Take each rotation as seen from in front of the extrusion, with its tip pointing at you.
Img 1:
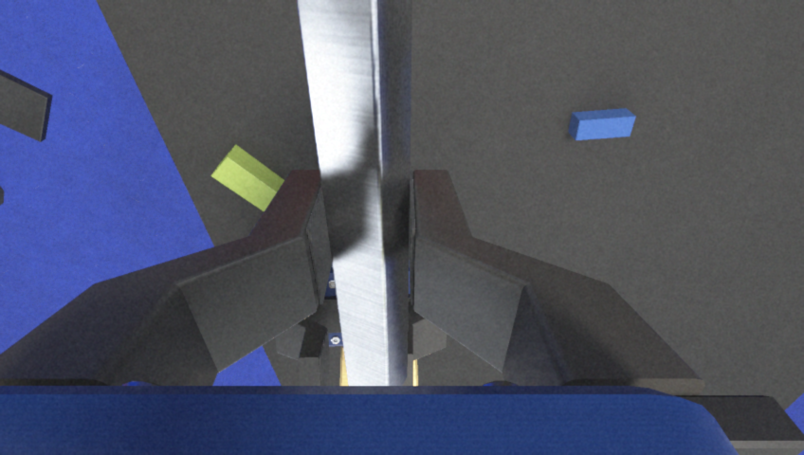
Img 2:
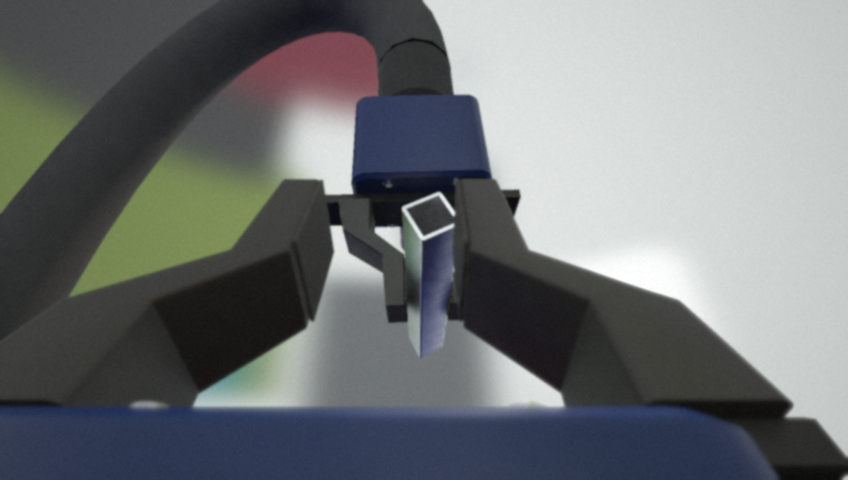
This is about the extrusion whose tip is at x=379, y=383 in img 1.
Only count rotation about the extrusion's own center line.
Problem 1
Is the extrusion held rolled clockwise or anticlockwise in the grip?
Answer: Anticlockwise
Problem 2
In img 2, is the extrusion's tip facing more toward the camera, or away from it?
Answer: Toward
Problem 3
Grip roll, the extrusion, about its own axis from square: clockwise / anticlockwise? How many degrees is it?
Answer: Anticlockwise, 25°
